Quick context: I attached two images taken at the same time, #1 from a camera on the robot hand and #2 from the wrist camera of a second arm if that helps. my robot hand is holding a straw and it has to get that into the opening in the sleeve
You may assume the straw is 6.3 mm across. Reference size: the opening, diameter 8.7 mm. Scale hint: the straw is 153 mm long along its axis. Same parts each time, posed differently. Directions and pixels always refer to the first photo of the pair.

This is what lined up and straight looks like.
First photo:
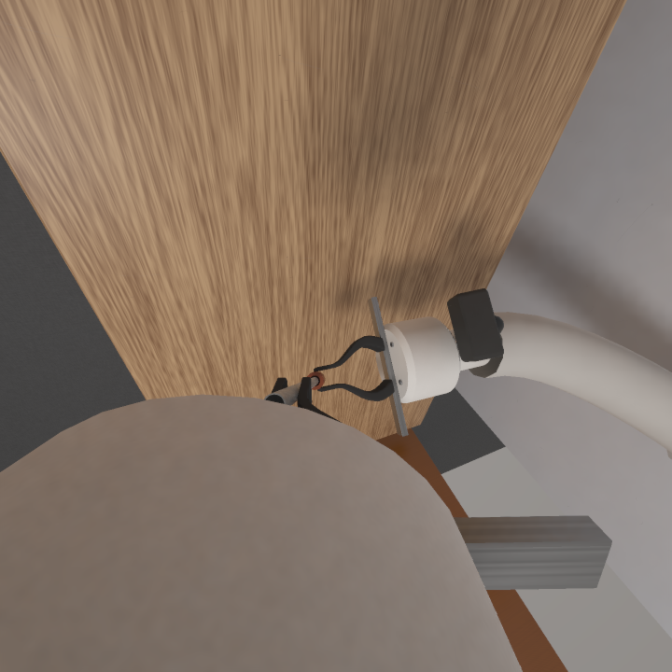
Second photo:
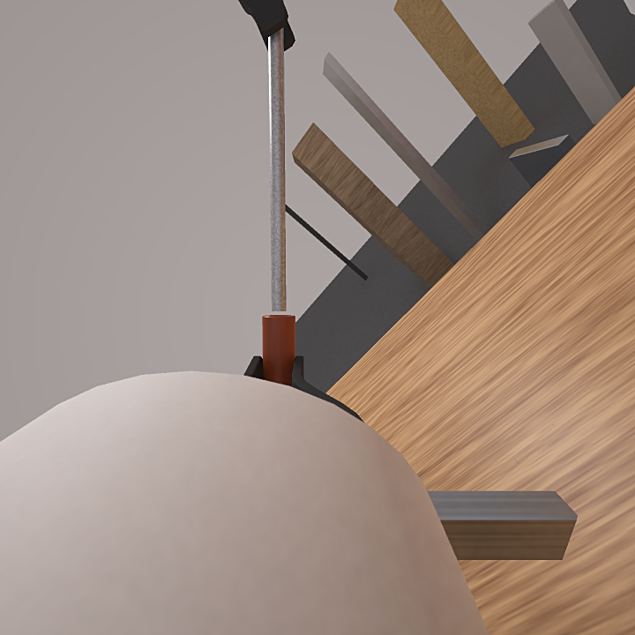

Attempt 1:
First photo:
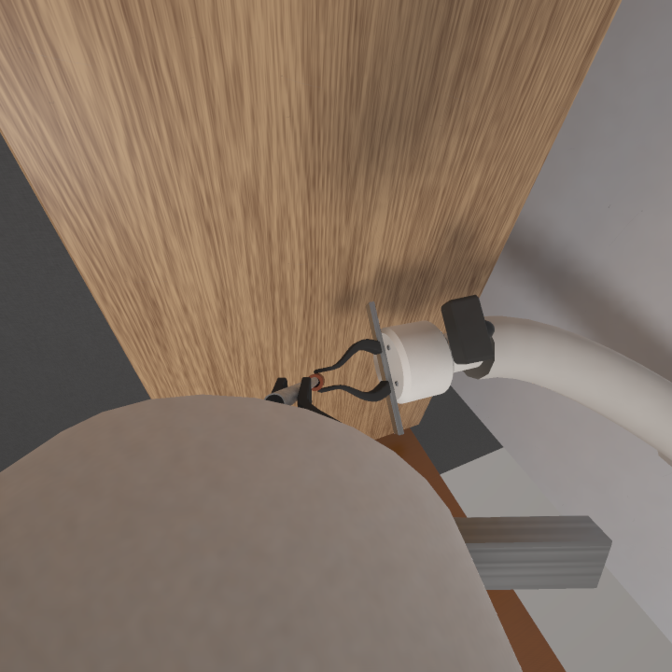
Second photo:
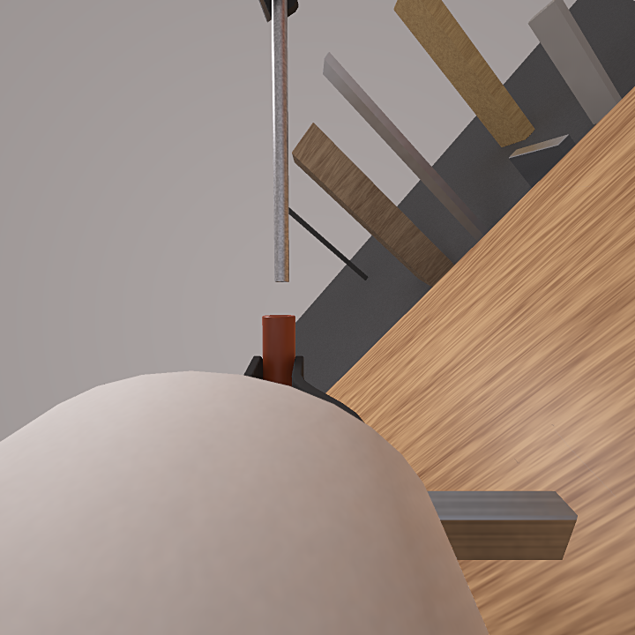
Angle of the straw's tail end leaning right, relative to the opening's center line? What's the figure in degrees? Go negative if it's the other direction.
0

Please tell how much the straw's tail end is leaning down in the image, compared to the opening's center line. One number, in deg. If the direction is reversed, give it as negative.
0

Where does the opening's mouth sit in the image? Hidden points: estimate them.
(314, 382)

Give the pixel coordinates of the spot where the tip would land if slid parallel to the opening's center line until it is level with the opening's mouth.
(315, 380)

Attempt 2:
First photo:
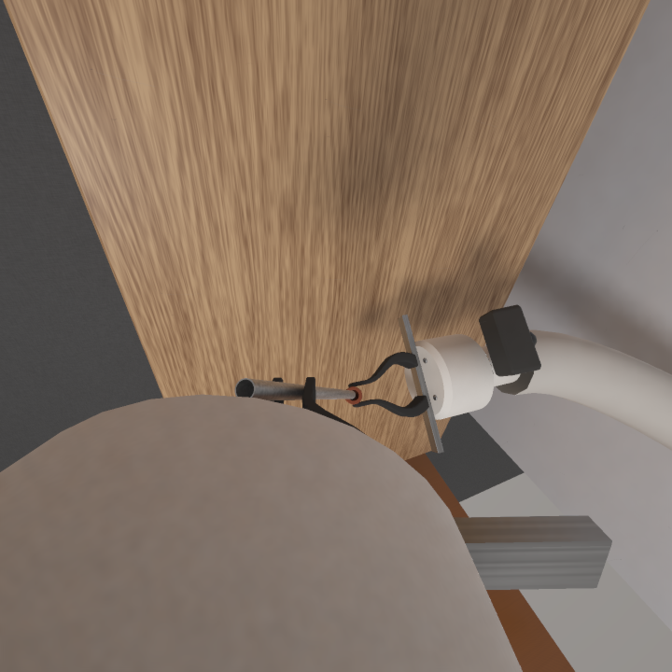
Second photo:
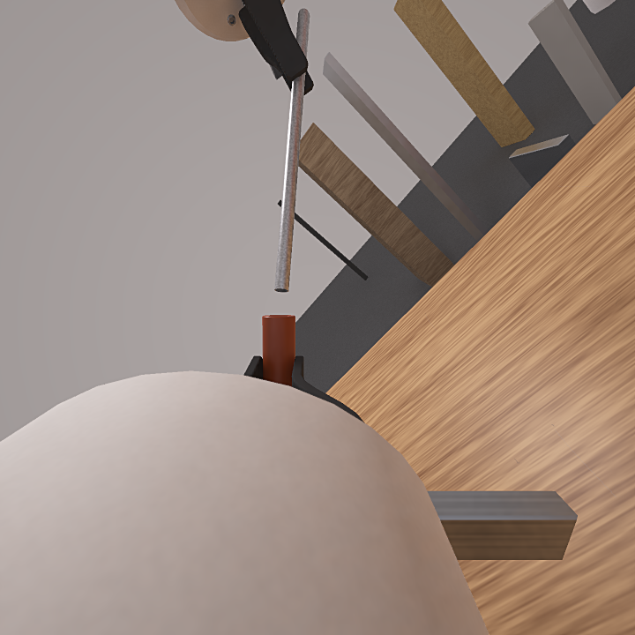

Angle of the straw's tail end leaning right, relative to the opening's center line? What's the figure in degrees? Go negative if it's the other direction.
-14

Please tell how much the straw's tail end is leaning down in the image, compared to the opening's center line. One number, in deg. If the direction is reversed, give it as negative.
0

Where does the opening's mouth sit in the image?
(353, 395)

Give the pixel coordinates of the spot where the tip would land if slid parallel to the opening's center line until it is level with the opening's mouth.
(350, 394)

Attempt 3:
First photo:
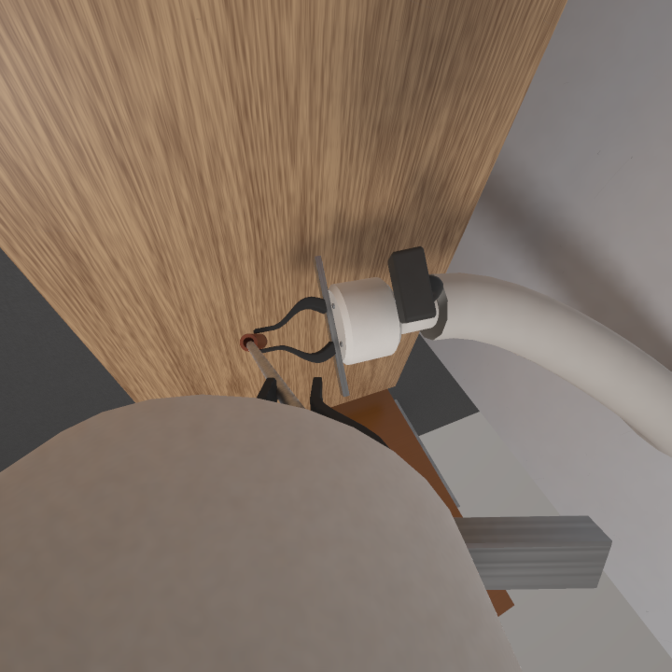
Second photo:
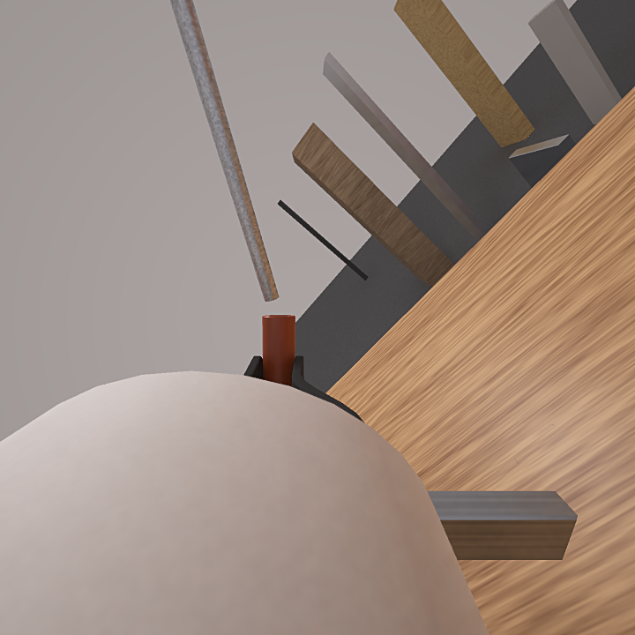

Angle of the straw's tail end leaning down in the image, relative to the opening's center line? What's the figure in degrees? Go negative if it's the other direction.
11

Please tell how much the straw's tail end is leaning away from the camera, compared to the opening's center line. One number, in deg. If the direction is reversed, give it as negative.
-21

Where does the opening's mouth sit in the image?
(248, 342)

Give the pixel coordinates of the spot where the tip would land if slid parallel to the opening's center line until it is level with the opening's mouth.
(253, 344)

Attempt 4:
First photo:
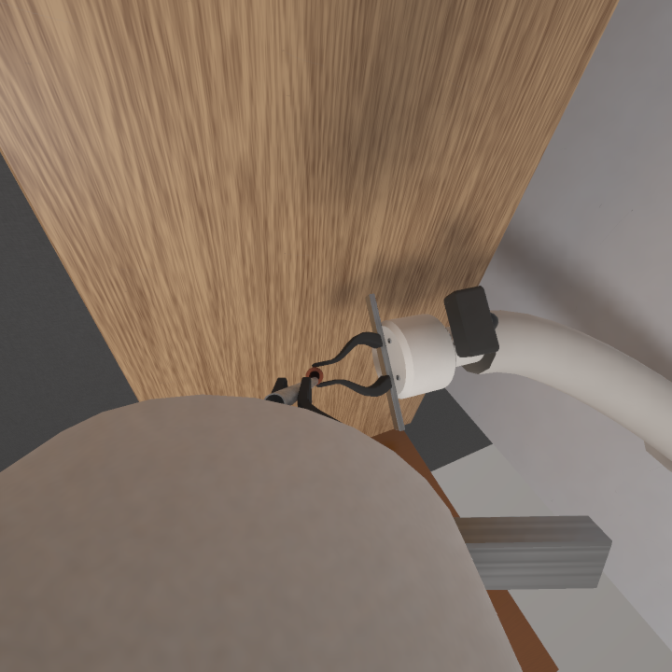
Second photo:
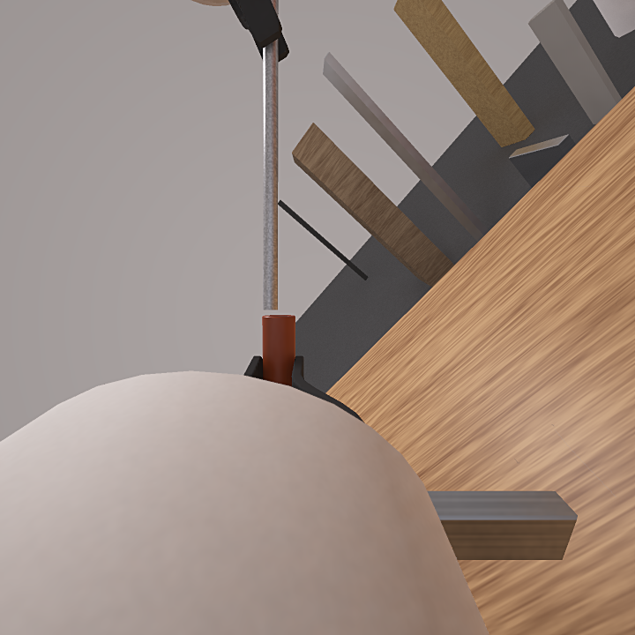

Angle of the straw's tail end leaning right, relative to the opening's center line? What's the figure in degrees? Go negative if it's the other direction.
-2

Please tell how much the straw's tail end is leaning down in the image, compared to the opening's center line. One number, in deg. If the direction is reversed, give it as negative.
0

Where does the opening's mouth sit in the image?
(314, 376)

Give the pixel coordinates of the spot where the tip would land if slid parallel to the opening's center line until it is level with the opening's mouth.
(314, 380)

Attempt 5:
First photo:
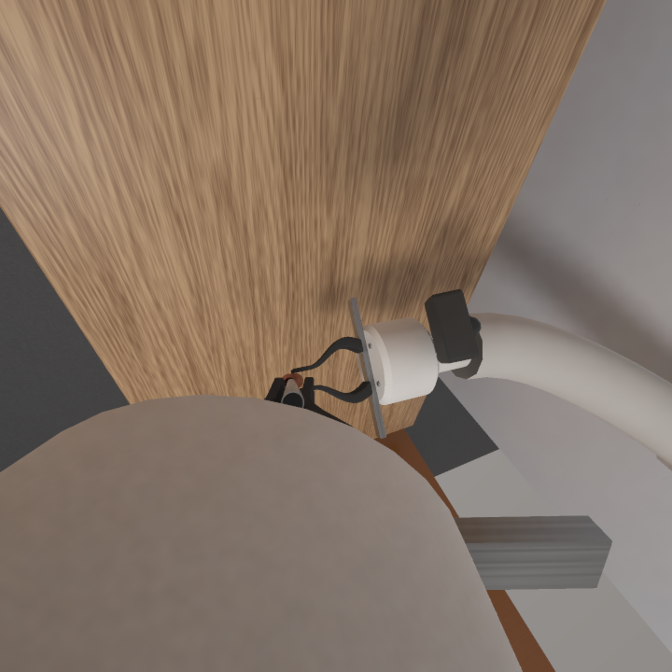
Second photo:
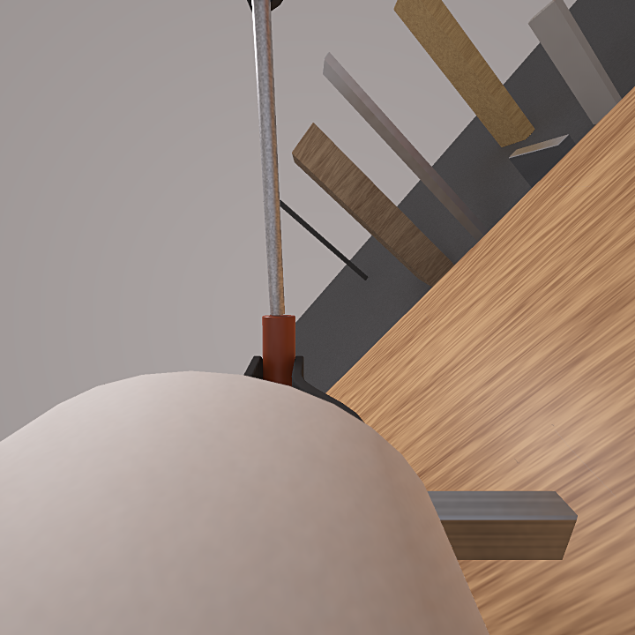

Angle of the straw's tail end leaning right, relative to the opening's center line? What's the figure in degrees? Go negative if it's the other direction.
9

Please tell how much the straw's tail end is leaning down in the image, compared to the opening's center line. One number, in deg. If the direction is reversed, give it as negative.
-1

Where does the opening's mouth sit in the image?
(289, 382)

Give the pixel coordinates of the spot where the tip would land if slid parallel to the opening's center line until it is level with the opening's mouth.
(291, 382)
